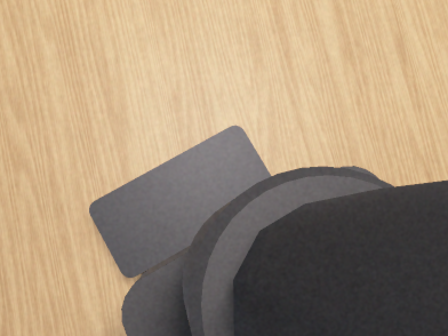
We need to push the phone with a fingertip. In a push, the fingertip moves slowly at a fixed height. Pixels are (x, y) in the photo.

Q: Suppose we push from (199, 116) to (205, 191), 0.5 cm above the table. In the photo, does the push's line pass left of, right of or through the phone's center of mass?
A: Right of it

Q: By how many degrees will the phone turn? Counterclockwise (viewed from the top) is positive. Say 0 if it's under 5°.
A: -18
